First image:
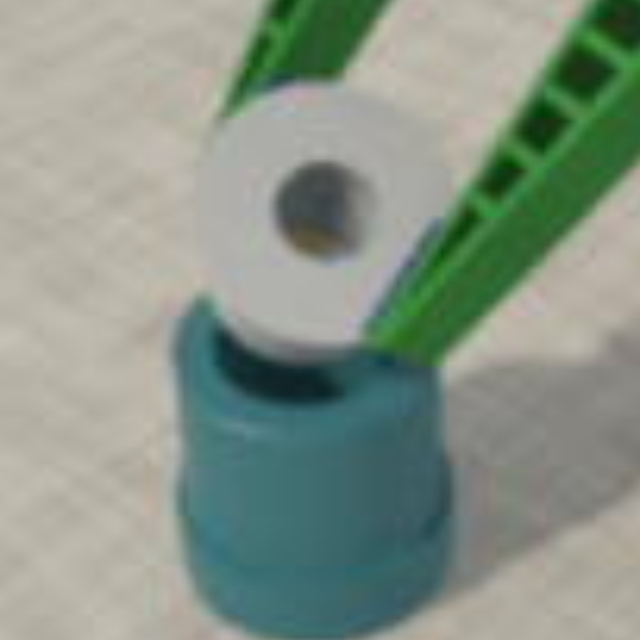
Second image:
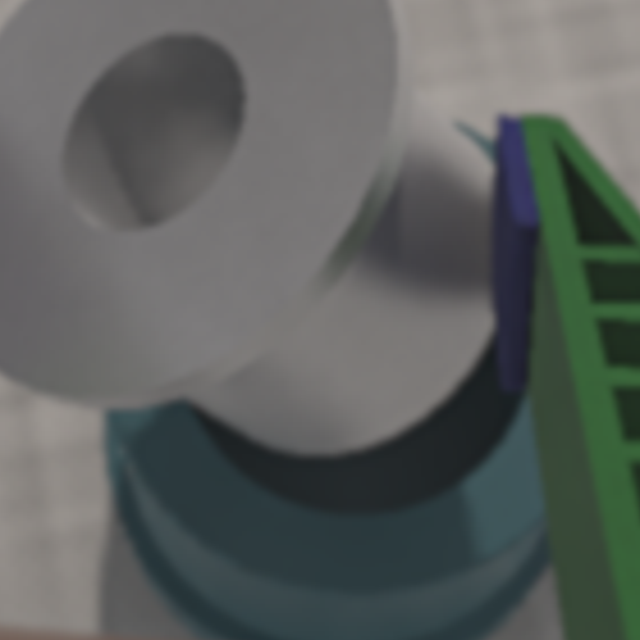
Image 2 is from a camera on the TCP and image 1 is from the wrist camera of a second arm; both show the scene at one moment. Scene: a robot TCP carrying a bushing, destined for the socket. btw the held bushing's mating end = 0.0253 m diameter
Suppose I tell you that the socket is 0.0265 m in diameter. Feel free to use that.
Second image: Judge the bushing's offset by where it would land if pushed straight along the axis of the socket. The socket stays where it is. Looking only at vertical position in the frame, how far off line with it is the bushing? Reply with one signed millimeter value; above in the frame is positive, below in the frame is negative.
+0.7 mm

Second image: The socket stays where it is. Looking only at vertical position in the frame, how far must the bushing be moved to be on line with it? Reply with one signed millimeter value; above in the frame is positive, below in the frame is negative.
-0.7 mm

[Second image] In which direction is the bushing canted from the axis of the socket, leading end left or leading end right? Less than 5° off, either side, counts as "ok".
Right

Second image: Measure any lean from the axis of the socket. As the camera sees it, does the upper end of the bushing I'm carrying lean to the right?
No

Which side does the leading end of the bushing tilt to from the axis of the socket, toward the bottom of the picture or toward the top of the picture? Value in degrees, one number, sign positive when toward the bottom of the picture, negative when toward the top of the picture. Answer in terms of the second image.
8

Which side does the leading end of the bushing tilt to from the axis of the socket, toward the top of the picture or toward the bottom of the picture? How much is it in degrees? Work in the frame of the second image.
Down, 8°

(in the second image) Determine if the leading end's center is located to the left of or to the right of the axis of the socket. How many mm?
Left, 1.0 mm

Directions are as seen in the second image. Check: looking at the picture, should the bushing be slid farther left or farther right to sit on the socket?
Farther right
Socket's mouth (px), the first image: [305, 341]
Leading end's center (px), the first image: [300, 273]
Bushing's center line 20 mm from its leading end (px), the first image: [322, 221]
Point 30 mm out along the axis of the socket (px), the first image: [294, 169]
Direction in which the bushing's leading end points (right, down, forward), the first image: [-0.11, 0.21, 0.97]
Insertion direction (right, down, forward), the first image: [0.07, 0.68, 0.73]
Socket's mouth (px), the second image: [357, 337]
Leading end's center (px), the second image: [348, 276]
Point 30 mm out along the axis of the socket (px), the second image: [371, 212]
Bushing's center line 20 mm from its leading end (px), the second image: [186, 155]
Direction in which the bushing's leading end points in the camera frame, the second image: [0.49, 0.47, 0.74]
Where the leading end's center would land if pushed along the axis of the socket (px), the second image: [343, 327]
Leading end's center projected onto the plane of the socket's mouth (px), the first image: [305, 347]

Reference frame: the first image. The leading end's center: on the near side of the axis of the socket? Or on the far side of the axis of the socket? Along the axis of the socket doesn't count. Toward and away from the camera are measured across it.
Near side

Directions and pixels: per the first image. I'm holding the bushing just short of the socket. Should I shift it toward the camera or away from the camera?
I should shift it away from the camera.

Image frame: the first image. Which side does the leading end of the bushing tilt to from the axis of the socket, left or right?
Left

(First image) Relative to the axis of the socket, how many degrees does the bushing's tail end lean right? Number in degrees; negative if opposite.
9
